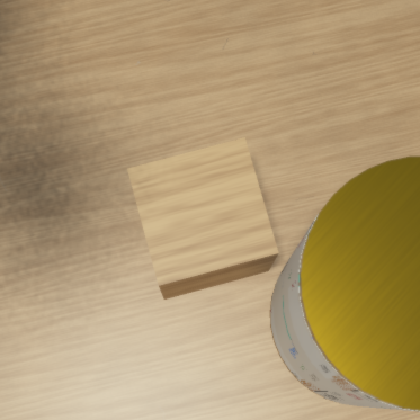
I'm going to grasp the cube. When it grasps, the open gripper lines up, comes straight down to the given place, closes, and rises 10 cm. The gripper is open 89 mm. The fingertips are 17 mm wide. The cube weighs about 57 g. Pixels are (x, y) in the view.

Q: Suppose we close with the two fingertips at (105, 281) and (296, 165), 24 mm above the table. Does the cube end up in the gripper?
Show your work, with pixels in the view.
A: Way in: clear.
The fingers overlap it by 22 mm from their tips.
Width at the pads: 52 mm
Once gripped, the pads press on it about 10° from head-on.
Weight: about 57 g
Center of mass: (202, 223), 1 mm horizontally from the middle of where it's gripped
The pads can hold that.
Answer: Yes.
